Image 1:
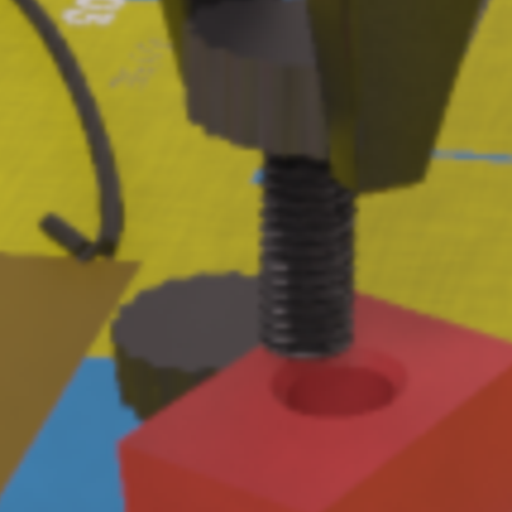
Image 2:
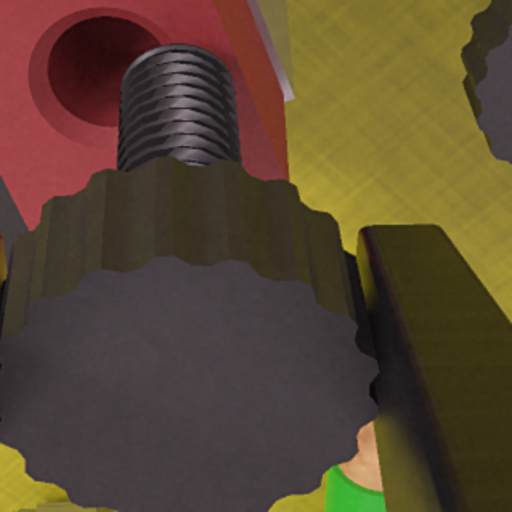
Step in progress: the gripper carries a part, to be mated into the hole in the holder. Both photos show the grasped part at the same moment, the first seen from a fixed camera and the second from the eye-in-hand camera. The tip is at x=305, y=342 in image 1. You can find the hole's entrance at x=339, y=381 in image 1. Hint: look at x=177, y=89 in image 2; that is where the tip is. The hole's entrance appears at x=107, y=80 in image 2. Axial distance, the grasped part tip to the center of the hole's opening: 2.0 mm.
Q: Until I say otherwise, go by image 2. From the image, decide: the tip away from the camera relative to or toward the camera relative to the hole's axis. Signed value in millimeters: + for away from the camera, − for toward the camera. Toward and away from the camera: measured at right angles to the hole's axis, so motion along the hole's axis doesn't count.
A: -1.4
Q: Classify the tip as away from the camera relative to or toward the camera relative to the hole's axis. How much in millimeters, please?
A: Toward, 1.4 mm
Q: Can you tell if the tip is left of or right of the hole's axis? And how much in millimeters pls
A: Right, 7.3 mm
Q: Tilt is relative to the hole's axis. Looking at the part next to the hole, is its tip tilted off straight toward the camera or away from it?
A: Its tip is tilted off toward the camera.
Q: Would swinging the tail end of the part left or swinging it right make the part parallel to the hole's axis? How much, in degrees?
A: Left, 4.6 degrees
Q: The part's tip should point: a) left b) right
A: b
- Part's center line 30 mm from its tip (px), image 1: x=310, y=111
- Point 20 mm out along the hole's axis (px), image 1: x=329, y=237
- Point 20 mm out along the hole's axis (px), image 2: x=83, y=182
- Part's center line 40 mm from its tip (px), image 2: x=183, y=402
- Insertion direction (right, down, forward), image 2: [0.06, -0.42, 0.91]
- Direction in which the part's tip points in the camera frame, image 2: [0.00, -0.53, 0.85]
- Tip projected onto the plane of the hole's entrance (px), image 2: x=178, y=80
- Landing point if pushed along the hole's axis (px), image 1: x=306, y=356
